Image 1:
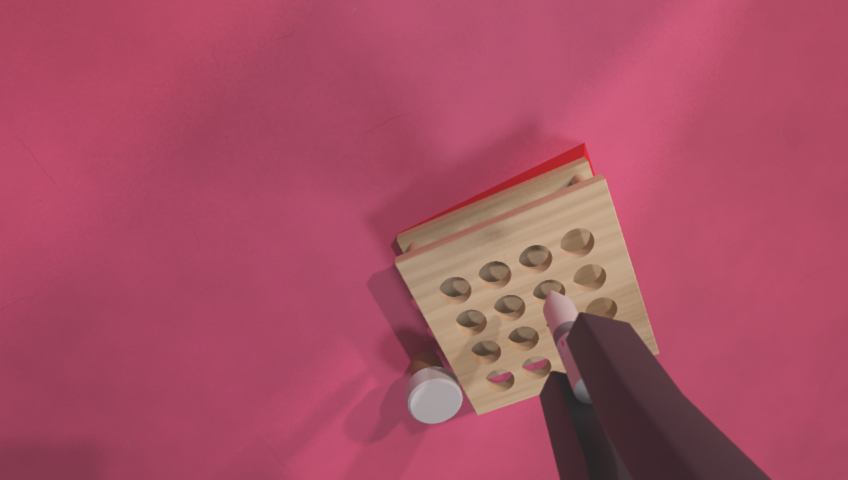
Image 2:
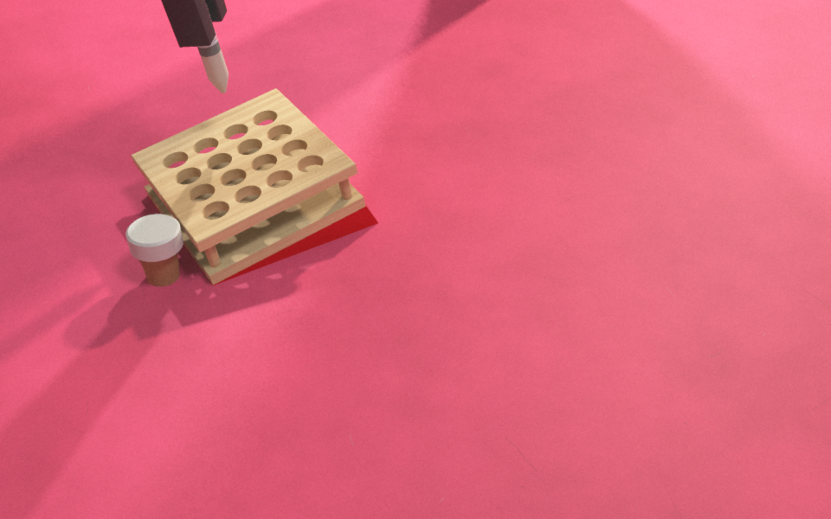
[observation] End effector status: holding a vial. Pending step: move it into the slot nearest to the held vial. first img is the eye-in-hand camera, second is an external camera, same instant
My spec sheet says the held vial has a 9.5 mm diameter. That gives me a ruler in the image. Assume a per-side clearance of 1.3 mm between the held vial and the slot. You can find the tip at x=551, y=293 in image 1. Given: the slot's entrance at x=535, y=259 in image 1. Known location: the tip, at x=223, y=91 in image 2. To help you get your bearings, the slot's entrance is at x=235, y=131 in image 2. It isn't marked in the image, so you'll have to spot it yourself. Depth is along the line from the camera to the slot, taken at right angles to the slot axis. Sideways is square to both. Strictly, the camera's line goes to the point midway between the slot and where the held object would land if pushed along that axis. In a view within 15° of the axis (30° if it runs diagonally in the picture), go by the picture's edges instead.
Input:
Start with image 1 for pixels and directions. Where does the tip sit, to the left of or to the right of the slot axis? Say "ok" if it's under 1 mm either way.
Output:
ok
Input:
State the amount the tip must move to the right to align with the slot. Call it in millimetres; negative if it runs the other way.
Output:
0
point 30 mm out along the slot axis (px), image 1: x=555, y=305
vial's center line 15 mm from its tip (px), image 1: x=563, y=320
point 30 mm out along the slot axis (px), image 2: x=218, y=78
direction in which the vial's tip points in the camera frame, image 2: [0.15, 0.71, 0.69]
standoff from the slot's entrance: 23 mm
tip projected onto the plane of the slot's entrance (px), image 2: x=236, y=131
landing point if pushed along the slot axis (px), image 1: x=536, y=260
